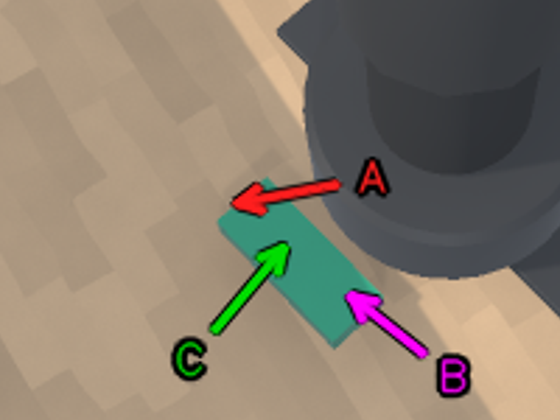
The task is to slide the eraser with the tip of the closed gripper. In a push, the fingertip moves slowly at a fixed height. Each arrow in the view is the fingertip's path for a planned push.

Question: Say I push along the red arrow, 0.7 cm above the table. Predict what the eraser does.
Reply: It slides, and turns counterclockwise by about 30° (seen from above).
